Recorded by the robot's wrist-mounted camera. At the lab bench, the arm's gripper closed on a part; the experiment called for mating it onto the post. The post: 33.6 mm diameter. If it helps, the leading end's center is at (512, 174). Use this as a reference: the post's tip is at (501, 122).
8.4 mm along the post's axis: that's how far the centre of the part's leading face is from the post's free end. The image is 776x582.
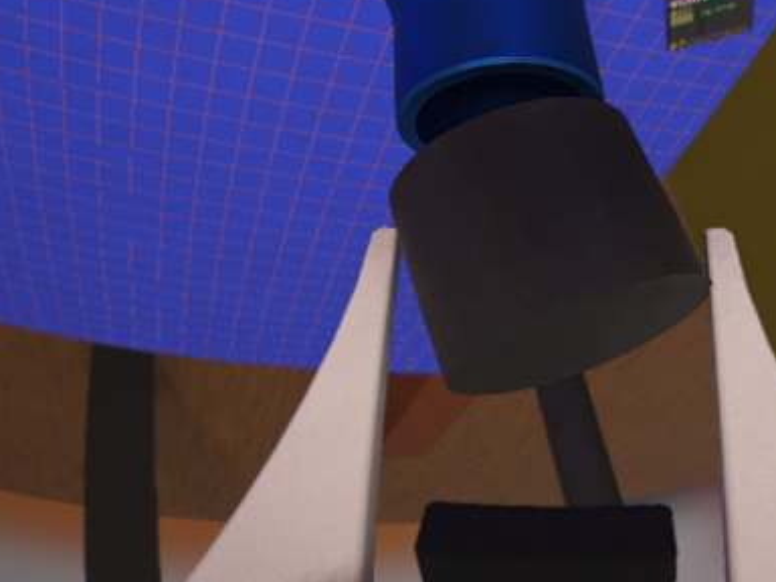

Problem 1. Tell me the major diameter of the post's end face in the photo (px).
203 px

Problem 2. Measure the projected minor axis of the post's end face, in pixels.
105 px

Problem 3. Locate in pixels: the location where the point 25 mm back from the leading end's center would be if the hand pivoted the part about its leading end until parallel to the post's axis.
(536, 328)

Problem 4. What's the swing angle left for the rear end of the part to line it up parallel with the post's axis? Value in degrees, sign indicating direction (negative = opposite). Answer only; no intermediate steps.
12

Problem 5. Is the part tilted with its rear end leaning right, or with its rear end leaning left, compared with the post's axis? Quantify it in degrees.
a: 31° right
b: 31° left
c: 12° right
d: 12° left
c

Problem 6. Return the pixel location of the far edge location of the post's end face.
(508, 169)

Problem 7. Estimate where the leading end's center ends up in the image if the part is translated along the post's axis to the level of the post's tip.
(506, 128)

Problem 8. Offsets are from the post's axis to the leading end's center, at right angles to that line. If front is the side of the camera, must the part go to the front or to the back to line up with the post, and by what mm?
To the front, 1.9 mm.

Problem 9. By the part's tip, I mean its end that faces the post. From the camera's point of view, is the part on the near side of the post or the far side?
The far side.

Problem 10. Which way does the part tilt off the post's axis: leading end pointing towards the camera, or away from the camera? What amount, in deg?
Away, 1°

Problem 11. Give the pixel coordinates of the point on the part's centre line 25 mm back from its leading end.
(572, 318)

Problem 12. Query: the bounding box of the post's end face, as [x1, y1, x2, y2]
[400, 63, 601, 170]
